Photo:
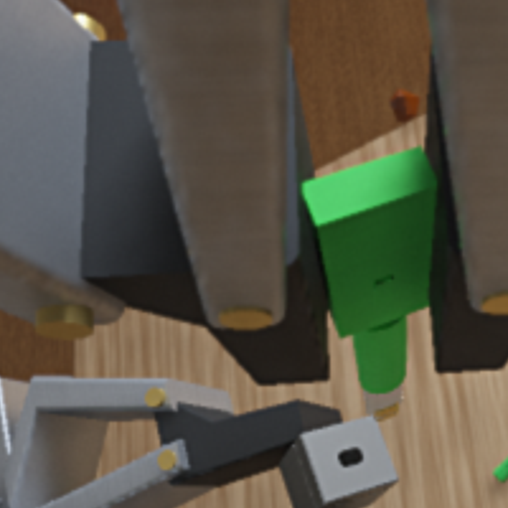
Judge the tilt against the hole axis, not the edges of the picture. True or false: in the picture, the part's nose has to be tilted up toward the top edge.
False
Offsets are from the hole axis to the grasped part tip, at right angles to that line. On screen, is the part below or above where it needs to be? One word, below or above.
above
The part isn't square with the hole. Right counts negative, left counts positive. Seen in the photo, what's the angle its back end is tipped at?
18°
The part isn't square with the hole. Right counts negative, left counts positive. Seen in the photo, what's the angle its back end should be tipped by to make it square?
-18°
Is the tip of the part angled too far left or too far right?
Too far right
